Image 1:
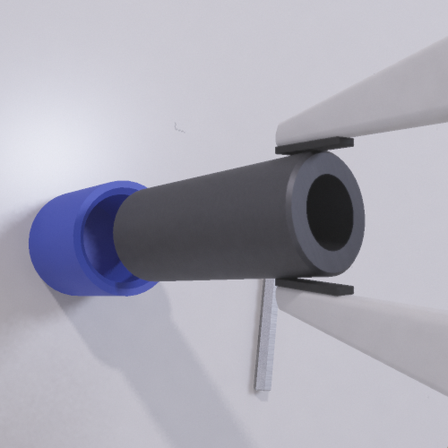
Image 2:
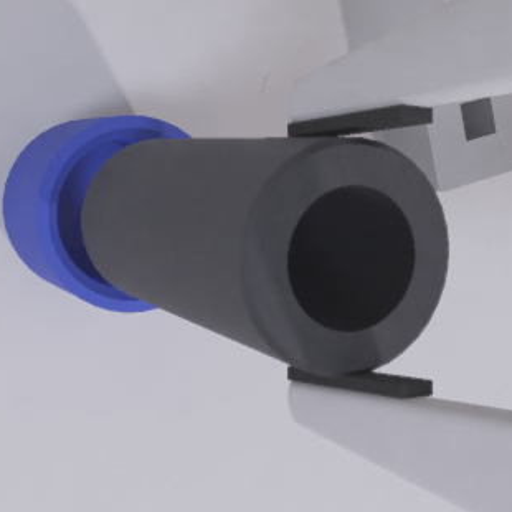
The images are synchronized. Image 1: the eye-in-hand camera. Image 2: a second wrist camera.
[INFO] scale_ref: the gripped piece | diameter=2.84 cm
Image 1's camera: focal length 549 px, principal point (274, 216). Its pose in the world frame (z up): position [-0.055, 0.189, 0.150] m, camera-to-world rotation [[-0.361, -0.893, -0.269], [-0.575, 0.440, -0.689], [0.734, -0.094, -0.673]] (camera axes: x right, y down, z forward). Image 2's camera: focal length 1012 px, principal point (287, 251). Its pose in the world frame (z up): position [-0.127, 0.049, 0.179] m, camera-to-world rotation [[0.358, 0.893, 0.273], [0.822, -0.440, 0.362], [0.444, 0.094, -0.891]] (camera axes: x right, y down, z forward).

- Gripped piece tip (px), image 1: (155, 234)
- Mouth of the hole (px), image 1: (128, 237)
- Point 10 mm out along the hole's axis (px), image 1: (146, 235)
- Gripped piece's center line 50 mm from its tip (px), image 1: (275, 219)
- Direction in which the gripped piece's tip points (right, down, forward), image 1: [-0.73, 0.10, 0.68]
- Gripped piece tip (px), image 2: (160, 220)
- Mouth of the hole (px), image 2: (135, 214)
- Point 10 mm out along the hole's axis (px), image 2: (152, 218)
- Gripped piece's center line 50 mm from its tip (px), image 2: (288, 246)
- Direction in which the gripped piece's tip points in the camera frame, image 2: [-0.45, -0.10, 0.89]
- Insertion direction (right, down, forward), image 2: [-0.44, -0.09, 0.89]
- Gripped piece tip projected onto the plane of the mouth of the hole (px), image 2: (134, 214)
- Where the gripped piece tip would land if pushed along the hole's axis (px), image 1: (128, 237)
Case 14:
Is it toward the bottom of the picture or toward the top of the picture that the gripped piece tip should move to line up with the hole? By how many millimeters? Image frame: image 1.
0.0 mm
